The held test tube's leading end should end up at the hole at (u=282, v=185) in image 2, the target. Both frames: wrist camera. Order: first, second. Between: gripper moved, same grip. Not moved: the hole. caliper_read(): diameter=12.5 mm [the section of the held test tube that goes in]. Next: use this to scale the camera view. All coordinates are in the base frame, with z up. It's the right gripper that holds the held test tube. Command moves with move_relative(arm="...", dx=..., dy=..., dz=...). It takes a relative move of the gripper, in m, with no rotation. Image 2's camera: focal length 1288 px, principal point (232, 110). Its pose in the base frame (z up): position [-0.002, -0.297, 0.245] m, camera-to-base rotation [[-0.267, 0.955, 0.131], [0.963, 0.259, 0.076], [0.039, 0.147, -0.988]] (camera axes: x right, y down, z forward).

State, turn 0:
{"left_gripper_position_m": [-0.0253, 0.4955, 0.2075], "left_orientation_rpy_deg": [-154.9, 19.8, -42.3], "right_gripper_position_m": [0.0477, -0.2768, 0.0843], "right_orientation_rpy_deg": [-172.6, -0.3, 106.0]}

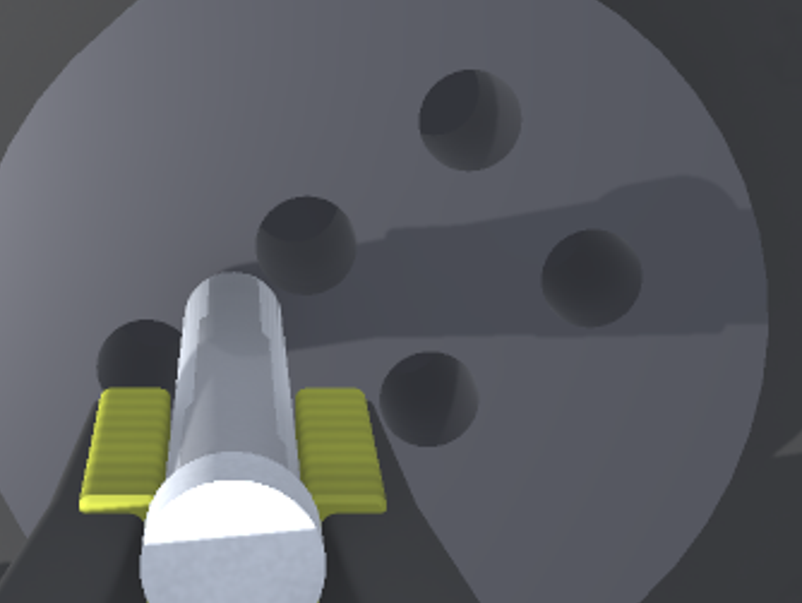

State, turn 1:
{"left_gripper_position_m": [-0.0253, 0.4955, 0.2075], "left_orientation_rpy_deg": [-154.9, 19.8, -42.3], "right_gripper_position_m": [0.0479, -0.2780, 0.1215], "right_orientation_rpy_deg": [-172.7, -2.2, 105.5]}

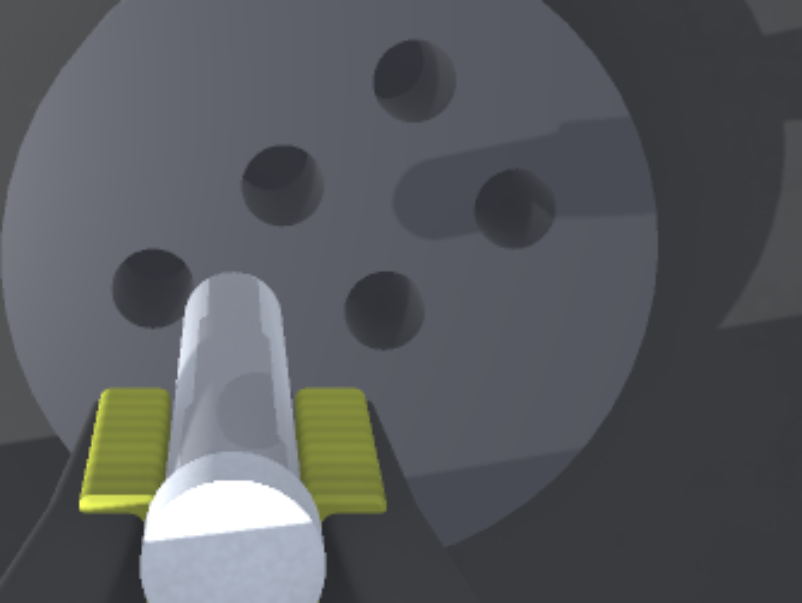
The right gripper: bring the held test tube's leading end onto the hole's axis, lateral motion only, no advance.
move_relative(arm="right", dx=-0.0113, dy=0.0067, dz=0.0000)
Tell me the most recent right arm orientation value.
[-172.7, -2.2, 105.5]
